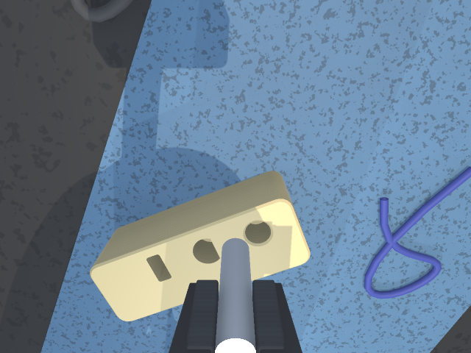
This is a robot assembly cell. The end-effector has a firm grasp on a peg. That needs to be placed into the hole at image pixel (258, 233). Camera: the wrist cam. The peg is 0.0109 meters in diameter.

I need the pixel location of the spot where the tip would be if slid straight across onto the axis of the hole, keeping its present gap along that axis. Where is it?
[260, 253]

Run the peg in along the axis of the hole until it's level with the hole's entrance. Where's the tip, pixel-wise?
[235, 230]

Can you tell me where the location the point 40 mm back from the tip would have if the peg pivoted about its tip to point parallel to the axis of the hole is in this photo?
[235, 327]

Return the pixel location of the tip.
[235, 249]

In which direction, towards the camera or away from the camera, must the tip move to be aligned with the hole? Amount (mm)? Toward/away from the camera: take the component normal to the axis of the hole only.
away, 2 mm

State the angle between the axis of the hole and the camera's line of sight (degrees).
31°

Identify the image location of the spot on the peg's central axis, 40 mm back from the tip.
[235, 327]

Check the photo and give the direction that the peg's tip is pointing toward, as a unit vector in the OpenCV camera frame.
[0.00, -0.36, 0.93]

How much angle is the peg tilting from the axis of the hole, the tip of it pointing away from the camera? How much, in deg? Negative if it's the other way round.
0
